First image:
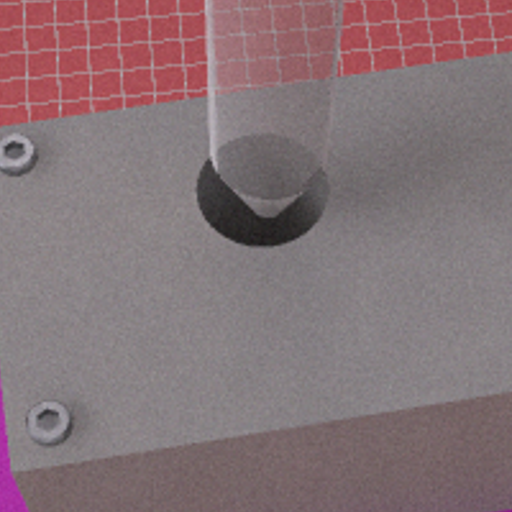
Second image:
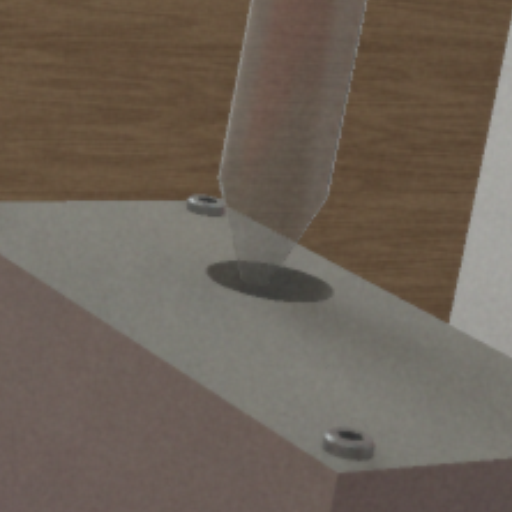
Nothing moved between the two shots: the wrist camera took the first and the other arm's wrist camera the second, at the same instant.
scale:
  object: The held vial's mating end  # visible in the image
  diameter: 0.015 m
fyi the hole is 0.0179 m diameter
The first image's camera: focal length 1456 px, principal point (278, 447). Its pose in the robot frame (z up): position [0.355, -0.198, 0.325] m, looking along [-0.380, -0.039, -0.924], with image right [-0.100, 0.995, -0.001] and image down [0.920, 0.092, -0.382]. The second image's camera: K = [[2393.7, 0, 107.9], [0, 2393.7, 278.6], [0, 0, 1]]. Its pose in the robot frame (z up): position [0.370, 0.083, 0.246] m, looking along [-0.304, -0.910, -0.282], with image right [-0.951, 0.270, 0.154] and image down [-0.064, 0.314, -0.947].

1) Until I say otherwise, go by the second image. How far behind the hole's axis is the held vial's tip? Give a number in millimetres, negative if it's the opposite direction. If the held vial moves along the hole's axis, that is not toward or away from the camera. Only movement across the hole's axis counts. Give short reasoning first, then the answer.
The second image: lower end at (254, 280), hole at (269, 281)
The first image: lower end at (267, 205), hole at (262, 189)
Let g be the gap along the axis, d the offset away from the second image's camera, and s the offset to the right in the second image
s ≈ -2.0 mm
In the second image it looks -0.3 mm out along the axis: 0.96 g + 0.27 d = -0.3
In the first image it looks 0.7 mm across the axis (right is positive): -0.87 d + 0.49 s = 0.7
Solving: g = 0.2 mm, d = -1.9 mm
Final answer: -1.9
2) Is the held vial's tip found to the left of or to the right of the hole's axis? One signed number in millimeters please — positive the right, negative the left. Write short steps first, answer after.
Lower end at (254, 280), hole at (269, 281)
Gap along the axis ≈ 0.2 mm
Pushed straight in, it lands at (254, 282)
Its miss has a component of 14.9 px to the left
Scale that way ≈ 7.31 px/mm
Offset = 14.9 / 7.31 = 2.0 mm
Final answer: -2.0
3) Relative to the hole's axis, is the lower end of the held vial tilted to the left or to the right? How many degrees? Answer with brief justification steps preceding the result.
Lower end at (254, 280)
30 mm back along its center line: (295, 69)
If it were straight, that would be at (293, 67)
The difference has a component of 2.6 px to the right
At about 7.53 px/mm, that's 2.6 / 7.53 = 0.3 mm
Its upper end leans asin(0.3 / 30) = 1° that way, so its lower end points to the left
Final answer: Left, 1°
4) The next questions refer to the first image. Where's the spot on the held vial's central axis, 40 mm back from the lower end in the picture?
(274, 8)
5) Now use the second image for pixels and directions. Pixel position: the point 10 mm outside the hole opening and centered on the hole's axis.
(282, 211)
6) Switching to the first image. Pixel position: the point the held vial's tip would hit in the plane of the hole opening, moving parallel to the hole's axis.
(267, 206)
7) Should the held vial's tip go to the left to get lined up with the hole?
Yes
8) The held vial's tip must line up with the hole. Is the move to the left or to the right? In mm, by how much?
Left, 0.7 mm
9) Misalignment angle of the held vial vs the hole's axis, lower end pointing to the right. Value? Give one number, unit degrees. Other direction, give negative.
-1
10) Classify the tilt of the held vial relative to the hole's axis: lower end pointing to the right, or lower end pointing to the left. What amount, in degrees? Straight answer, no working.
Left, 1°
